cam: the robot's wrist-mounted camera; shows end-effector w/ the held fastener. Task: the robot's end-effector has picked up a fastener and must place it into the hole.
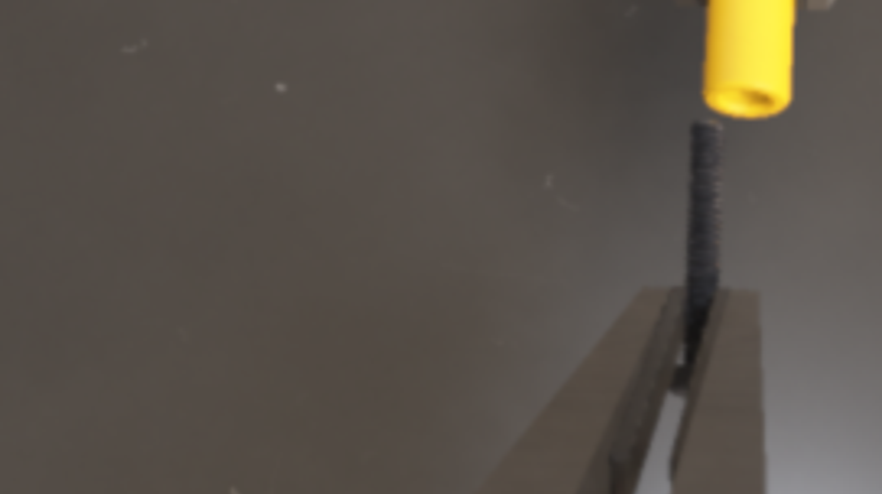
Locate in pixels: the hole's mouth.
(745, 101)
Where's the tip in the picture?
(707, 126)
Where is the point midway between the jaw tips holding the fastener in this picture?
(702, 306)
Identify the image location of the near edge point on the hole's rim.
(746, 92)
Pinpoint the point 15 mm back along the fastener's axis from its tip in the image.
(703, 252)
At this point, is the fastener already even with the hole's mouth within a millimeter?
no
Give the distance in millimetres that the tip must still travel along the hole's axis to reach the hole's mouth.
3 mm
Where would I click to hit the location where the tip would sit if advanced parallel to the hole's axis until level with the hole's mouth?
(709, 101)
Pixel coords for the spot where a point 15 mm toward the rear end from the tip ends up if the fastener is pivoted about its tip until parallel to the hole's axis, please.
(700, 252)
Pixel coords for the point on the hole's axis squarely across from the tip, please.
(744, 126)
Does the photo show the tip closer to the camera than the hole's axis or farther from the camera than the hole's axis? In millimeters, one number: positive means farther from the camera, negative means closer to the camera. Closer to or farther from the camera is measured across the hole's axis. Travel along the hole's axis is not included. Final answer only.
1
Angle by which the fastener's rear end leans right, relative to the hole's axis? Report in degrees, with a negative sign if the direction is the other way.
1
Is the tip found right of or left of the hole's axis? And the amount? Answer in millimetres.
4 mm left
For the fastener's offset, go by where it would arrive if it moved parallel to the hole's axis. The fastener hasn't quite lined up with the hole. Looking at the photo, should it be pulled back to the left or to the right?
It should be pulled back to the right.
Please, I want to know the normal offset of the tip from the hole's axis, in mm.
4
